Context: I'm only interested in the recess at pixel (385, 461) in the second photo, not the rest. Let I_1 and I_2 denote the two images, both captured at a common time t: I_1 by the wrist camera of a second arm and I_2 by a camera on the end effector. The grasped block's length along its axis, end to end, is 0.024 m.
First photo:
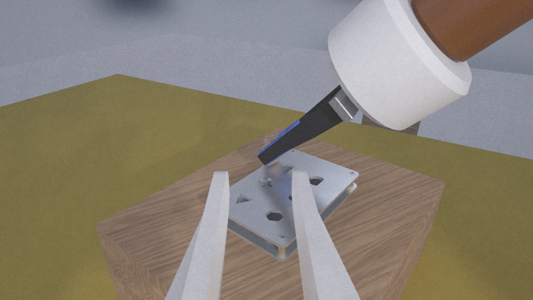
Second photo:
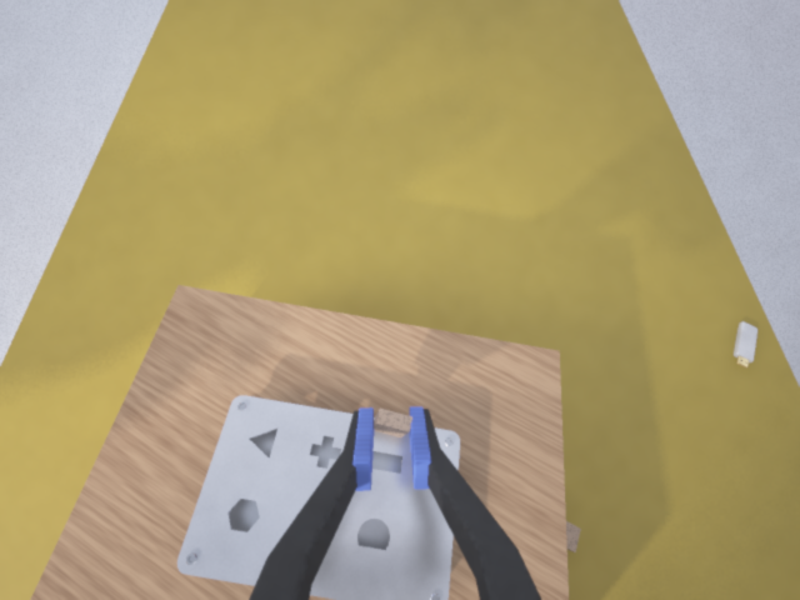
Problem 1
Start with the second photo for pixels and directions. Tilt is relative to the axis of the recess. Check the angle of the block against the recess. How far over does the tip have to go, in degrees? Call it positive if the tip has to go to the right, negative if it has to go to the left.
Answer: +4.3°
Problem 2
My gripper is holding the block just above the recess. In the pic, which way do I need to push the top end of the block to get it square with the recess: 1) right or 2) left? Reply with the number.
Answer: 2
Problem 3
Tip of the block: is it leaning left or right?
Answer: Left.
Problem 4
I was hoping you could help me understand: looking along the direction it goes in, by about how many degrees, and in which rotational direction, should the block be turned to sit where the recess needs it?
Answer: 4.3° counterclockwise
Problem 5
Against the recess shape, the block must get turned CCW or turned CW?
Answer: CCW
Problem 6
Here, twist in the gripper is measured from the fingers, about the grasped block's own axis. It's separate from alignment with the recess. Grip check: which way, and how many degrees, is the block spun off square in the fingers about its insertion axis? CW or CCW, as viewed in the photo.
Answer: CW 14.6°
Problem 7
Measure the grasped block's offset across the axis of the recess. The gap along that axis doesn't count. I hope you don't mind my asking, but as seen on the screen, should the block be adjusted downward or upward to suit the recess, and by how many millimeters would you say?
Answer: Downward, 15.4 mm
